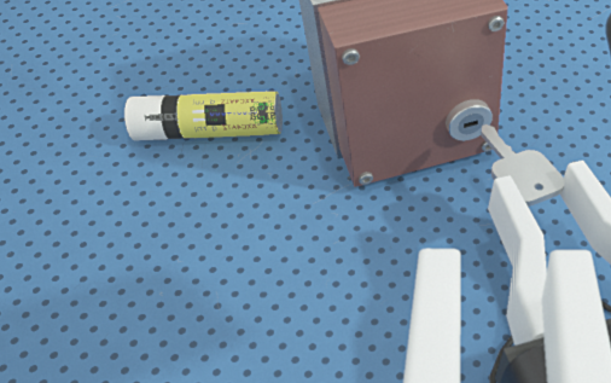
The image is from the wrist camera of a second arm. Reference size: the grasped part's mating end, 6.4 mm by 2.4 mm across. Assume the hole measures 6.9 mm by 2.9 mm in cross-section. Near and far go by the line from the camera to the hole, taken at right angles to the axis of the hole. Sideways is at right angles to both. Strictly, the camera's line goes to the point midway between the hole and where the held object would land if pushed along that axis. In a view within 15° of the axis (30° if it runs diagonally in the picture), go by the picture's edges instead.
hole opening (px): [471, 123]
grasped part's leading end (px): [483, 127]
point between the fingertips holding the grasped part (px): [535, 185]
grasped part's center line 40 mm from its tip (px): [536, 188]
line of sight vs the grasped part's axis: 54 degrees
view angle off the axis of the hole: 49 degrees
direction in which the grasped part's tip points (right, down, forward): [-0.51, -0.67, 0.54]
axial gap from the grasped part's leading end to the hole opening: 9.1 mm
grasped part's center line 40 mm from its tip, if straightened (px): [521, 194]
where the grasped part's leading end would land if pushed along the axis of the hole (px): [476, 113]
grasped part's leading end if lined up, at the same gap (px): [478, 137]
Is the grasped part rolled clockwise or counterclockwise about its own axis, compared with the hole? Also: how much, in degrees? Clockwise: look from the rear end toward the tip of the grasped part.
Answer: Unclear from this view: somewhere between 19 degrees clockwise and 12 degrees counterclockwise. I'd look again from closer, or from another side.
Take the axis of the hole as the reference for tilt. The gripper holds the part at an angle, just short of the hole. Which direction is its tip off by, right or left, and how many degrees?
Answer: Left, 9 degrees
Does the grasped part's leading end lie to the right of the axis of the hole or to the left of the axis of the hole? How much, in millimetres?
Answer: right, 4.2 mm
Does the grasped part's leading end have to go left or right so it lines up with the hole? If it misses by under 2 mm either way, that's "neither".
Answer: left
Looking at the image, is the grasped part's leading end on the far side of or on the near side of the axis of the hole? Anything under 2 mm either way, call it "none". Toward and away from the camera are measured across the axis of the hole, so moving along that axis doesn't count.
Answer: near side
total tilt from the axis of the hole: 10 degrees
